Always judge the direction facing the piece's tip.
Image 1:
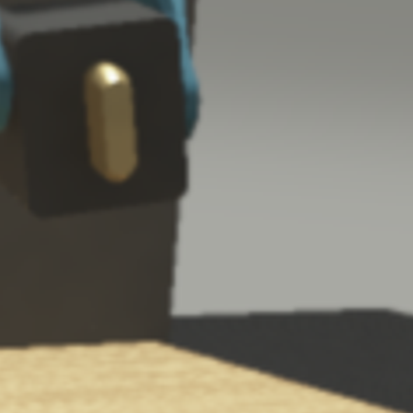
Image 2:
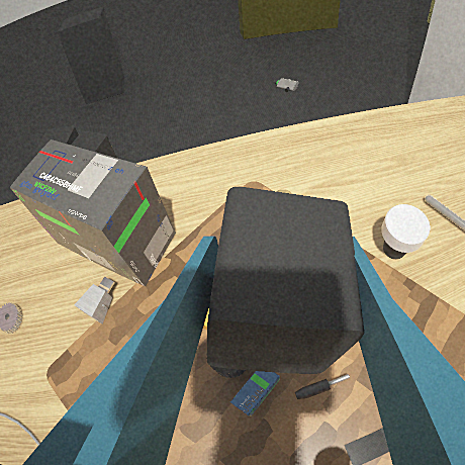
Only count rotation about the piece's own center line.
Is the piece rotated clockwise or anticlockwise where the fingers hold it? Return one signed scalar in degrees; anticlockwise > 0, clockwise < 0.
10

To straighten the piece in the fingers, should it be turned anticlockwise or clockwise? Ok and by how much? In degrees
Clockwise, 10°

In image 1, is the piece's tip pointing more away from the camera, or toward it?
Toward
